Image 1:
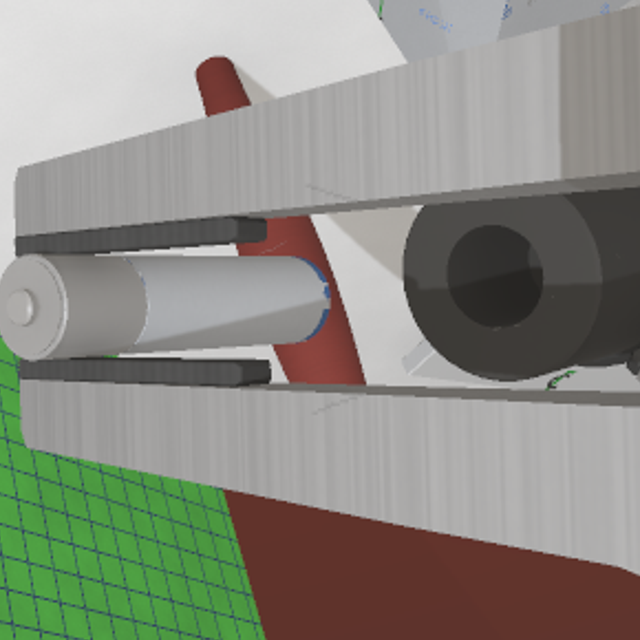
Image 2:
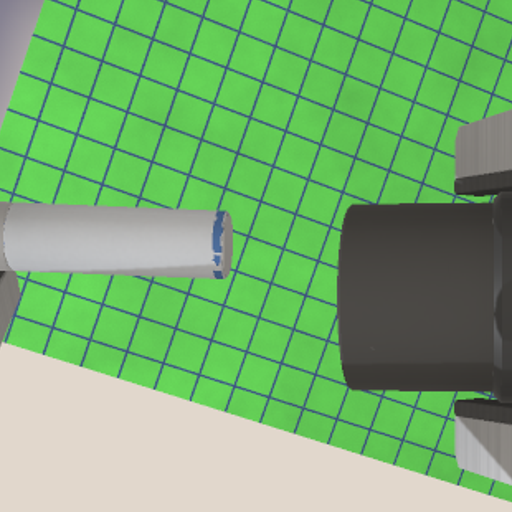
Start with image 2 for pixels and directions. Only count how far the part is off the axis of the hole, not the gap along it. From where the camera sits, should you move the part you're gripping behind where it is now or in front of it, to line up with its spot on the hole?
In front
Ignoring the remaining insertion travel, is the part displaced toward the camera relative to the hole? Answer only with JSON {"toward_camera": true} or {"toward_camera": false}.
{"toward_camera": false}
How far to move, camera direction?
10.9 mm toward the camera.
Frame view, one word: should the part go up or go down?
down
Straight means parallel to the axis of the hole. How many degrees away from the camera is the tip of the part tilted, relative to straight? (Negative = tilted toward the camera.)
7°
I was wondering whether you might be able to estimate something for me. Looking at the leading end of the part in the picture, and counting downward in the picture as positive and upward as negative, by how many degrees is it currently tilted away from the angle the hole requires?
+2°
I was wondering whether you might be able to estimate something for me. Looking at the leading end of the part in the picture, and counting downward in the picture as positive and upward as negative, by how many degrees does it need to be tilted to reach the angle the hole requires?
-2°
